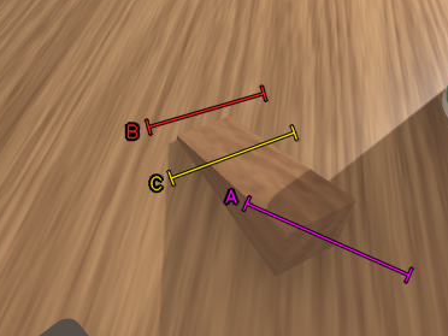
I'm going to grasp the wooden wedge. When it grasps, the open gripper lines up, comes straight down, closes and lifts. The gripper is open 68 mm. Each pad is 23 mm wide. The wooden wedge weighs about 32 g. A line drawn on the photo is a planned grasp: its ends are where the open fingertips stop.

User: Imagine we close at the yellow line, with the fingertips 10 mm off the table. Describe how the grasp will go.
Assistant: It's held firmly, and lifts cleanly.
